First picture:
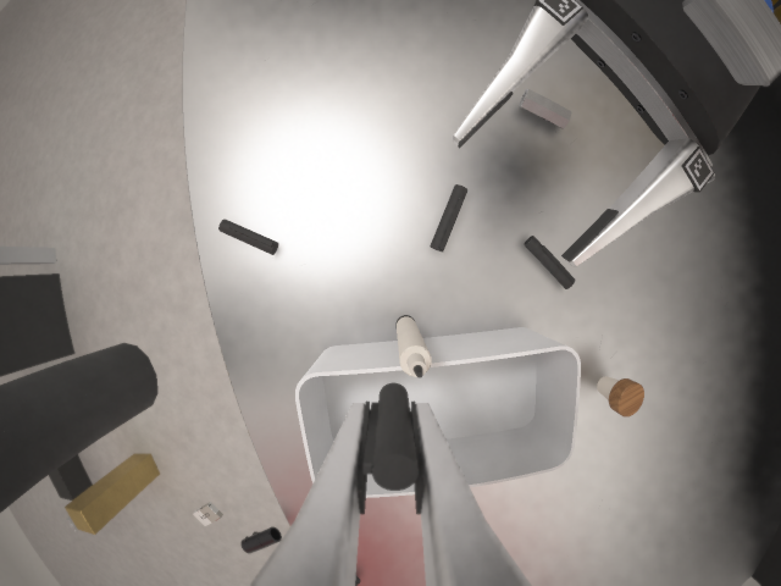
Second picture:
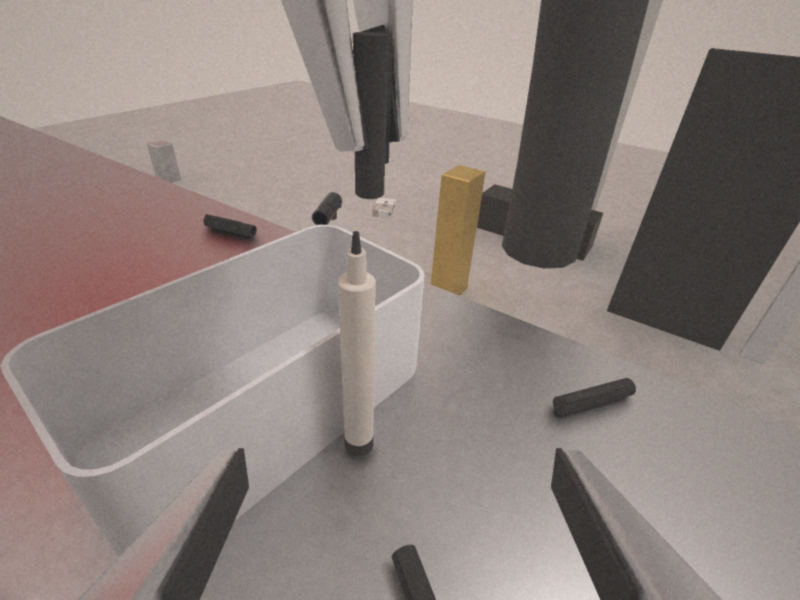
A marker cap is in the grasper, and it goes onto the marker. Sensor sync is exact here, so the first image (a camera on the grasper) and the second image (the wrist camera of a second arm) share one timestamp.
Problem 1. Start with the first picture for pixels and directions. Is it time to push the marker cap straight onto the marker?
No. Shift the marker cap 11.3 mm to the right and 3.3 mm nearer to the camera. Then push it straight on.
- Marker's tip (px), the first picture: x=419, y=375
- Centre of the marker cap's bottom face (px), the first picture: x=393, y=396
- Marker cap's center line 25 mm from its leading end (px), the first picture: x=394, y=424
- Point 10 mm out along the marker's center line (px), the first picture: x=421, y=383
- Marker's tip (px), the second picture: x=355, y=232
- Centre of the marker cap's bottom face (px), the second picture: x=369, y=193
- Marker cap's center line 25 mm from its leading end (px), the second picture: x=370, y=125
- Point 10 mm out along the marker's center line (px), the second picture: x=355, y=207
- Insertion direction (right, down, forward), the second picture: [-0.04, 0.81, 0.58]
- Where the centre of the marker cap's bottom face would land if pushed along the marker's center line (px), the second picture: x=369, y=220
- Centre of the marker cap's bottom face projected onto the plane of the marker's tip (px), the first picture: x=393, y=386
